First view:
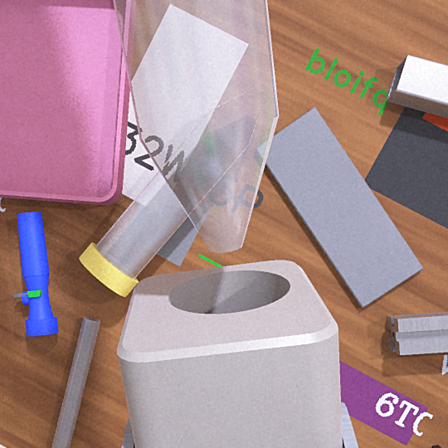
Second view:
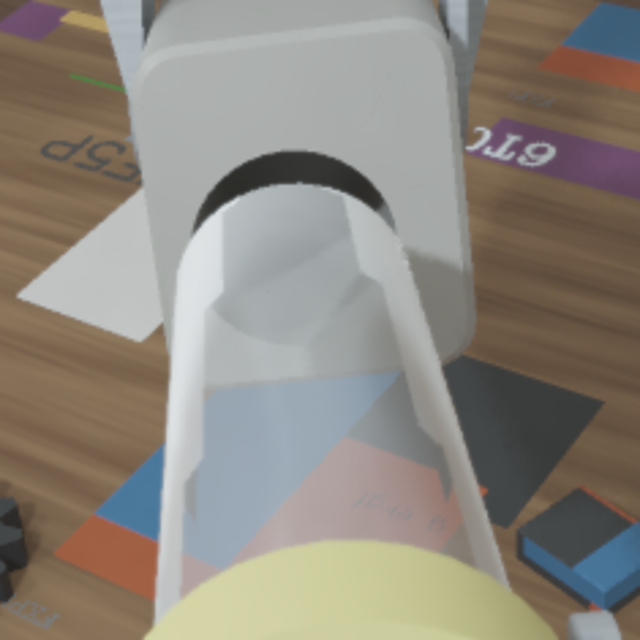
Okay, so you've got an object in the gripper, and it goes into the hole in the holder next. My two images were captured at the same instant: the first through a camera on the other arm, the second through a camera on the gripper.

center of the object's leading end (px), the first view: [226, 247]
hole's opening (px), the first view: [228, 290]
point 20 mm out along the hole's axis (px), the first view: [219, 208]
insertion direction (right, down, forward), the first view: [0.13, 0.93, 0.36]
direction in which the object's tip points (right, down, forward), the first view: [0.17, 0.92, 0.35]
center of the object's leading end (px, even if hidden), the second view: [286, 232]
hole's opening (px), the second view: [294, 249]
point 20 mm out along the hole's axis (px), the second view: [294, 297]
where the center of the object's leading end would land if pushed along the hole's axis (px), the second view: [286, 205]
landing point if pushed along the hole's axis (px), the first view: [231, 299]
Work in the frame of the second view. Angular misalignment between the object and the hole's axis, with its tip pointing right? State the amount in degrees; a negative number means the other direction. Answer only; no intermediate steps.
-2
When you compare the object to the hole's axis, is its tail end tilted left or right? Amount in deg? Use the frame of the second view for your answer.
right, 2°
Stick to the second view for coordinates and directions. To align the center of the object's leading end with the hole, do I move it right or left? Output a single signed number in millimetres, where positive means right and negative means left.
1.1
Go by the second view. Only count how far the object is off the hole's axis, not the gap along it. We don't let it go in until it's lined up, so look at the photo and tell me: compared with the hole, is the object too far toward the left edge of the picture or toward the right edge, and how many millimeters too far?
Toward the left edge, 1.1 mm
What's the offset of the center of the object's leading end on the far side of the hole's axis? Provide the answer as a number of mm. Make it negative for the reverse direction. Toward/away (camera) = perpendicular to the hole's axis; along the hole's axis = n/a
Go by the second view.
-6.6
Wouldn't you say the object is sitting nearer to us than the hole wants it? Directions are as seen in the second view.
Yes
